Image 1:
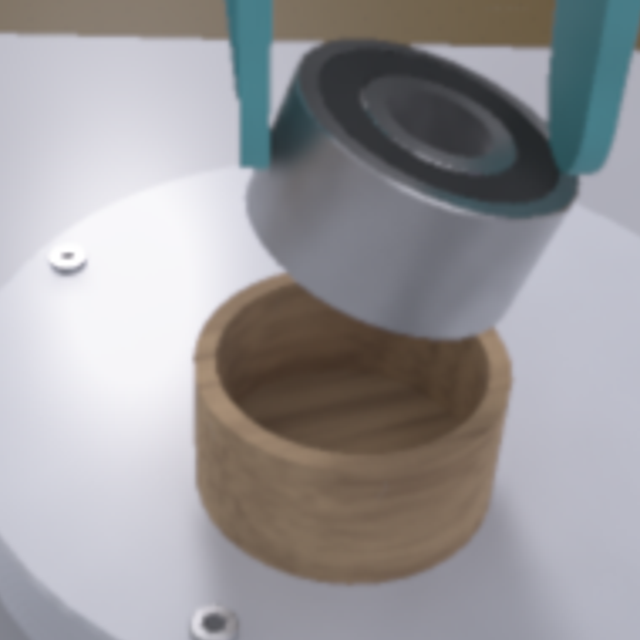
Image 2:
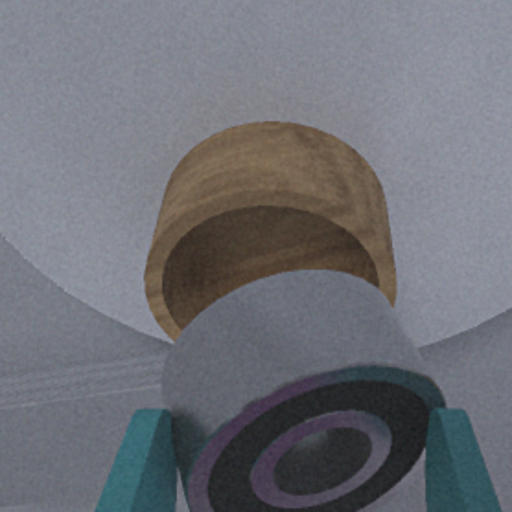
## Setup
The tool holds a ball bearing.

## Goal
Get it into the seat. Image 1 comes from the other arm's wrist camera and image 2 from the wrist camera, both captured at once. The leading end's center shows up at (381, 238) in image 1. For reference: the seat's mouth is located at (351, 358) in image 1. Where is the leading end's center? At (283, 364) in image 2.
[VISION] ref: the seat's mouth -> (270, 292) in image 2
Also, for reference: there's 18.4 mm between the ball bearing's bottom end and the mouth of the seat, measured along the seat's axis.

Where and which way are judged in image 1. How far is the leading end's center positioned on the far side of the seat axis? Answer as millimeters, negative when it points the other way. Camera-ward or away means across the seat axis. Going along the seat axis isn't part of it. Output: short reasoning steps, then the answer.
Image 1: leading end at (381, 238), seat at (351, 358)
Image 2: leading end at (283, 364), seat at (270, 292)
Let g be the gap along the axis, d the offset away from image 1's camera, and s the offset to the right in image 1
s ≈ 2.5 mm
In image 1 it looks 15.7 mm out along the axis: 0.77 g + 0.64 d - 0.01 s = 15.7
In image 2 it looks 10.7 mm out along the axis: 0.68 g - 0.73 d + 0.03 s = 10.7
Solving: g = 18.3 mm, d = 2.5 mm
=> 2.5

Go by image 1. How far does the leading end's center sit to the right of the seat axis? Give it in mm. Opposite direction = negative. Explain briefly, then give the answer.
Leading end at (381, 238), seat at (351, 358)
Gap along the axis ≈ 18.4 mm
Pushed straight in, it lands at (370, 348)
Its miss has a component of 18.0 px right
Scale that way ≈ 7.33 px/mm
Offset = 18.0 / 7.33 = 2.5 mm
=> 2.5

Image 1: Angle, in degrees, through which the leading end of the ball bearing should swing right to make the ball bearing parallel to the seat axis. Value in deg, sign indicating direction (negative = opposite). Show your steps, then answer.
Leading end at (381, 238)
10 mm back along its center line: (412, 176)
If it were straight, that would be at (387, 172)
The difference has a component of 25.7 px right
At about 8.13 px/mm, that's 25.7 / 8.13 = 3.2 mm
Its back end leans asin(3.2 / 10) = 19° that way, so its leading end points left
=> 19

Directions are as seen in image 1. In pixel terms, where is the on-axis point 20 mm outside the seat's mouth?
(361, 237)

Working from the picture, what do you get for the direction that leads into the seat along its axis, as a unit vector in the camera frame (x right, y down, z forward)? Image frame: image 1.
[-0.01, 0.78, 0.63]

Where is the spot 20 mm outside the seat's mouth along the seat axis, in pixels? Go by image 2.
(265, 382)

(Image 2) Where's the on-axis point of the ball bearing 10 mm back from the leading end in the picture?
(304, 415)

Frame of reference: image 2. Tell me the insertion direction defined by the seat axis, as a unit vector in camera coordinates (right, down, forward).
[0.00, -0.61, 0.79]

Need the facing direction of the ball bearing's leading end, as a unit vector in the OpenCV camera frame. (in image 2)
[-0.32, -0.59, 0.74]

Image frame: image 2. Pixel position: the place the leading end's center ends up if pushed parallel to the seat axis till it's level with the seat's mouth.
(286, 283)
